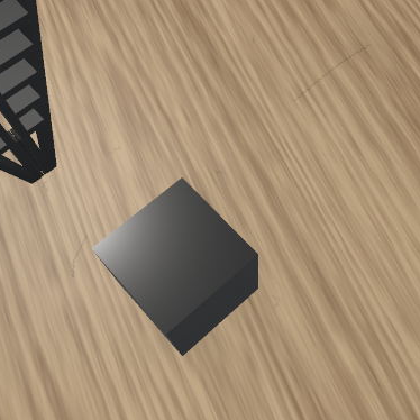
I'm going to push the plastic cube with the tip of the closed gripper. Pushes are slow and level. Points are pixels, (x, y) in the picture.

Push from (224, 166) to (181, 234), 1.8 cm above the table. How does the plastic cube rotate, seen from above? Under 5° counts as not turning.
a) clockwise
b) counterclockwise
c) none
b
